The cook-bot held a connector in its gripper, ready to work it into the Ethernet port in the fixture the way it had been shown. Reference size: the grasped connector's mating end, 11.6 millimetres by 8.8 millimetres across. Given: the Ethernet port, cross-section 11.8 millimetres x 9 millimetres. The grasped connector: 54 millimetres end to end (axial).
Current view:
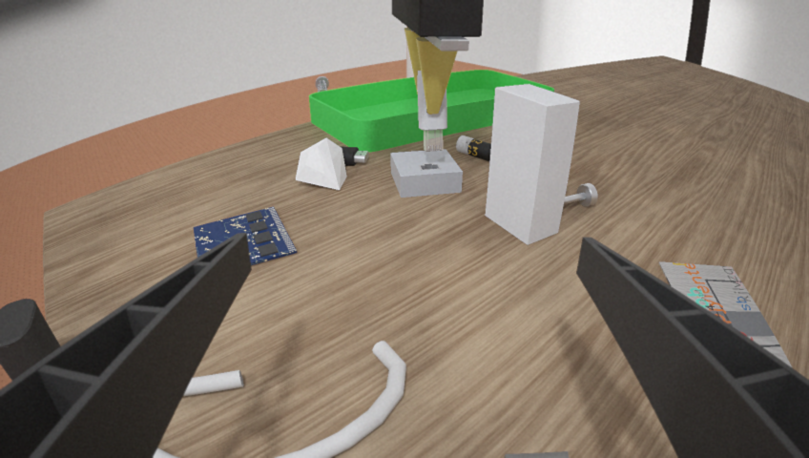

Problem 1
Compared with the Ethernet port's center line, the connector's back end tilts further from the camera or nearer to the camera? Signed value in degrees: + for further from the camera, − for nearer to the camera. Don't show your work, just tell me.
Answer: 8.7

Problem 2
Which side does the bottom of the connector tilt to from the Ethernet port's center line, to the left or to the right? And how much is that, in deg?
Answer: Right, 2.4°

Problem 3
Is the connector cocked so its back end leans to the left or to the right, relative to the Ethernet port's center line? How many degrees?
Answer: Left, 2.4°

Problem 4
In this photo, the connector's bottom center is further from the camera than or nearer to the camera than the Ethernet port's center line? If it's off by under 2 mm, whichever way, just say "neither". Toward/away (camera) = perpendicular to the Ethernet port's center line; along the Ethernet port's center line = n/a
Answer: neither

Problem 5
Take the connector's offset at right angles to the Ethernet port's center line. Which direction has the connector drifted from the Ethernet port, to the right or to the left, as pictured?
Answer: It has drifted to the right.

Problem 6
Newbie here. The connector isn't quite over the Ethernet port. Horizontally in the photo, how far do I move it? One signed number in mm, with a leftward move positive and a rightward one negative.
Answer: +2 mm
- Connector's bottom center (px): (433, 150)
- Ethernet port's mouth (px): (429, 167)
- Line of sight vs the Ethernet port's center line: 66.6°
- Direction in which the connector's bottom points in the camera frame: [0.04, 0.92, 0.39]
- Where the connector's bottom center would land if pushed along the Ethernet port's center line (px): (433, 166)
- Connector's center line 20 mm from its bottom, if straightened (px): (434, 121)
